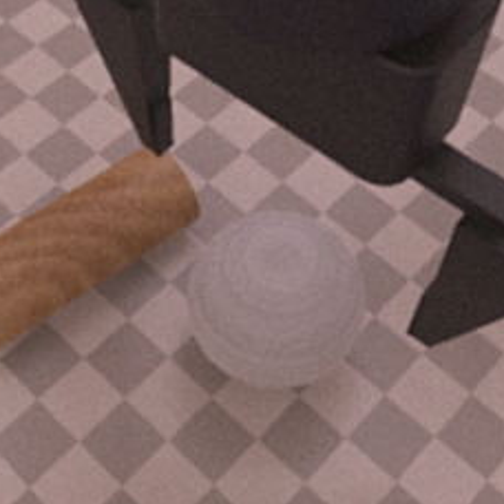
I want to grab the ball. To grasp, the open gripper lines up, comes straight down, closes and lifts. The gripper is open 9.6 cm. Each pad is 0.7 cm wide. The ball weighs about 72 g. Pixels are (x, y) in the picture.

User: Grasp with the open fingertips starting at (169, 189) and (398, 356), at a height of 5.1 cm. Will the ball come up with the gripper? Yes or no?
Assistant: No
